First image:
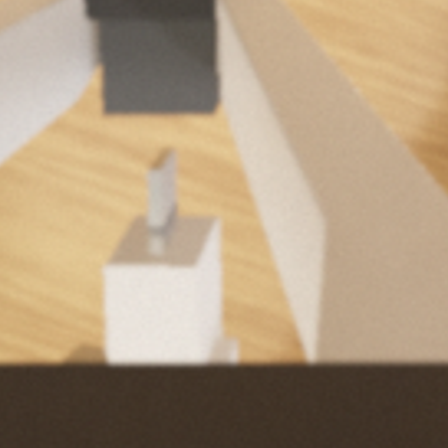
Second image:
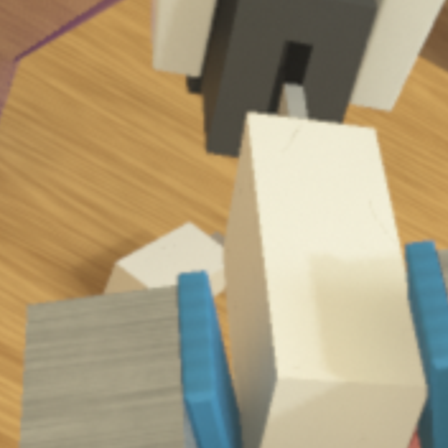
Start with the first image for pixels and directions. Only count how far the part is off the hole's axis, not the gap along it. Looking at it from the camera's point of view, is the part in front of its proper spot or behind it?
front
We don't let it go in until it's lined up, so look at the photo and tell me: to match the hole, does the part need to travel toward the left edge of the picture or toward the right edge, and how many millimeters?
Toward the right edge, 1.7 mm
